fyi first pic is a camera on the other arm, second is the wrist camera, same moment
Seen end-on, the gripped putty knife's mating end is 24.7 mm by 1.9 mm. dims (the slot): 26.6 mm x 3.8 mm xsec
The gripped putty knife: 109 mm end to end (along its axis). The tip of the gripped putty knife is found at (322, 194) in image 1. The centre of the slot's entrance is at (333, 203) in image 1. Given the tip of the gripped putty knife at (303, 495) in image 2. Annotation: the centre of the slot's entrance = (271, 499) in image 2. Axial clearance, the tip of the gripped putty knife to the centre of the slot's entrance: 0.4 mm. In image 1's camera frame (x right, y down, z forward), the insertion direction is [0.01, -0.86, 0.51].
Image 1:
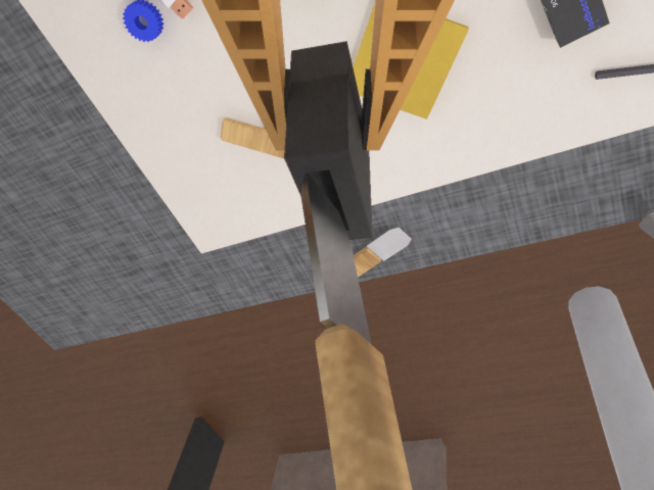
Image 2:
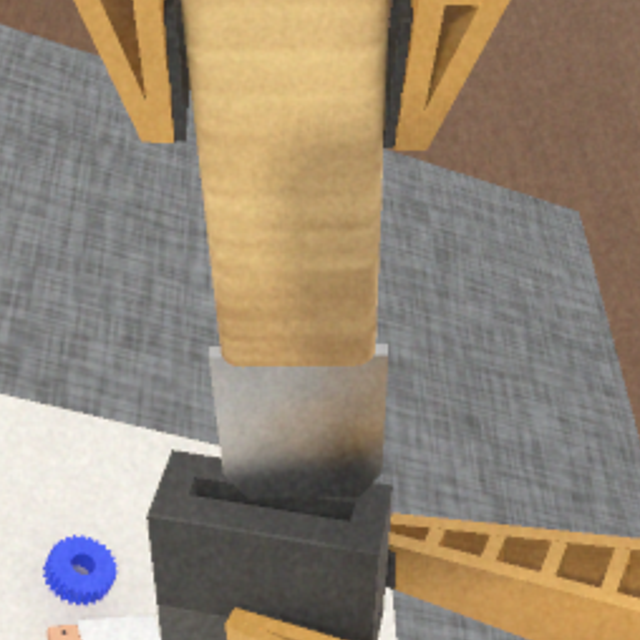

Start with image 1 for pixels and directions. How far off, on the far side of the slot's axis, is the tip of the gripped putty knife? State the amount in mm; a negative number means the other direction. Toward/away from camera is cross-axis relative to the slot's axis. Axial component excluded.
-5
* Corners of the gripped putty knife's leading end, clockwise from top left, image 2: (247, 493), (359, 491), (359, 497), (247, 498)
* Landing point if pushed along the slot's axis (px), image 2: (303, 496)
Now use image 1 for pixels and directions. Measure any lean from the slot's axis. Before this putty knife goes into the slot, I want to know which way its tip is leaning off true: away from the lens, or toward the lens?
Away from the lens
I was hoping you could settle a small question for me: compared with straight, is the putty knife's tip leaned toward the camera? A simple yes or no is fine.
No
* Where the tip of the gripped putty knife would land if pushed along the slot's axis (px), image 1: (322, 192)
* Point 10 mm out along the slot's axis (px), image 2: (270, 457)
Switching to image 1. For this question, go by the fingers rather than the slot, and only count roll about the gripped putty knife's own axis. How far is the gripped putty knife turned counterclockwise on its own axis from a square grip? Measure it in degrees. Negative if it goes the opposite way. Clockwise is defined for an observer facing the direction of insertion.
0
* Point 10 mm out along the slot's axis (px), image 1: (332, 237)
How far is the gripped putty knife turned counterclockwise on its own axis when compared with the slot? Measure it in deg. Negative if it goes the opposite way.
12
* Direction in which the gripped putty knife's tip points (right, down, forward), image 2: [0.01, 0.60, 0.80]
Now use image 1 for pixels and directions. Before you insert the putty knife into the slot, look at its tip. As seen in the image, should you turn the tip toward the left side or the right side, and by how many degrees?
The right side, 9 degrees
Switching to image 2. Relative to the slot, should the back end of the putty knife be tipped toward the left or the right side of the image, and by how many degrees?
Toward the right side, 2 degrees
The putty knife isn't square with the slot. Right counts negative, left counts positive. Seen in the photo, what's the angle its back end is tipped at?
2°
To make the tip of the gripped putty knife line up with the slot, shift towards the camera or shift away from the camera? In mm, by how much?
0 mm
